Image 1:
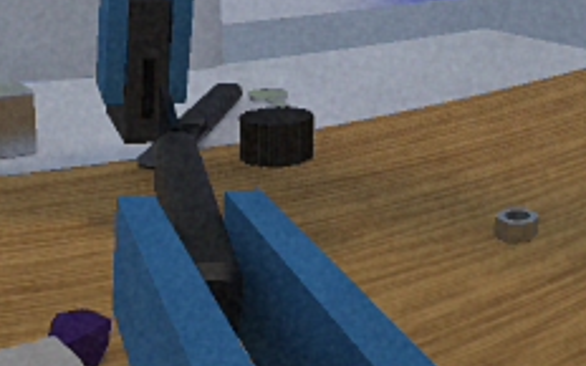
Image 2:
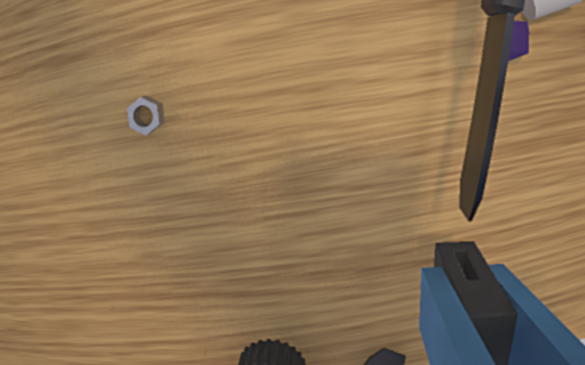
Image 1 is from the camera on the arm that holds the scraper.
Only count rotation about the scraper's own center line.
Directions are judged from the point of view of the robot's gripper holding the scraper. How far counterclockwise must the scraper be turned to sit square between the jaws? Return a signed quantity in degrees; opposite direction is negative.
0.0

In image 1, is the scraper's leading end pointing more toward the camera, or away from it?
away
